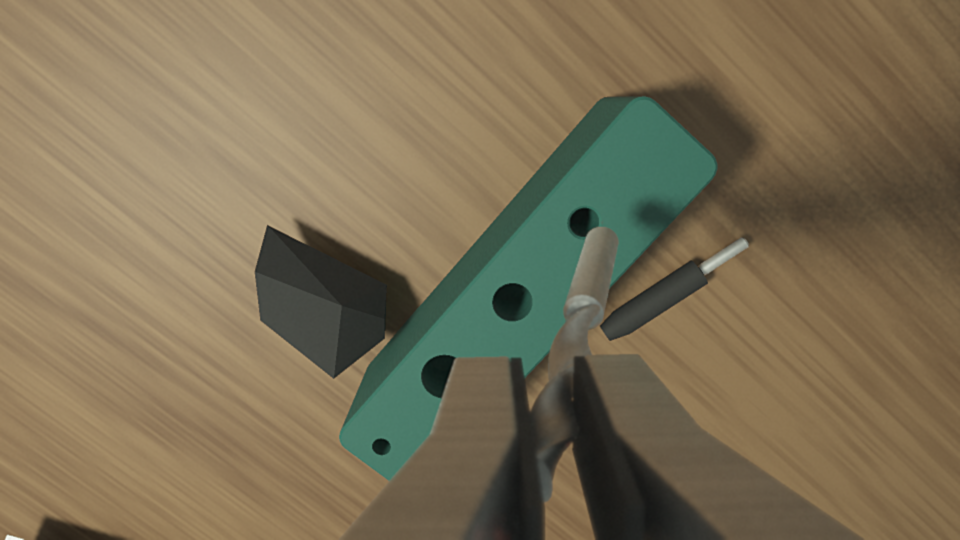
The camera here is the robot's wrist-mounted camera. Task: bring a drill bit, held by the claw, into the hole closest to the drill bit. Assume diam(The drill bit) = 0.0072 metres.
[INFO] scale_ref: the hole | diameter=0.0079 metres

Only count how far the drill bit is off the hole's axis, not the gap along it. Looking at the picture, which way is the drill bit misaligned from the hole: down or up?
Up

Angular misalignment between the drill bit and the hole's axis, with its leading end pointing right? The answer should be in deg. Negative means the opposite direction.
15

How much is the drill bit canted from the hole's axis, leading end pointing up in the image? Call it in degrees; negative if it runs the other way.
11

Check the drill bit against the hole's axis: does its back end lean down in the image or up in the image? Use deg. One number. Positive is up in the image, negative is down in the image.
-11
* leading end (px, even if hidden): (602, 240)
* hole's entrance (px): (584, 222)
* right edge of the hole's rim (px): (599, 222)
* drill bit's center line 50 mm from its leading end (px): (570, 360)
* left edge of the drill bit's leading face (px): (589, 239)
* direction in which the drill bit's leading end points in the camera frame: [0.27, -0.43, 0.86]
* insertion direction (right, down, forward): [0.01, -0.26, 0.97]

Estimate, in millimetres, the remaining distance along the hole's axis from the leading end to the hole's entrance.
Can't tell exactly when looking along the axis: about 16 to 35 mm. A look from the side would help.
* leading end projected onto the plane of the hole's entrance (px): (584, 219)
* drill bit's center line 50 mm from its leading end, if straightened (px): (660, 309)
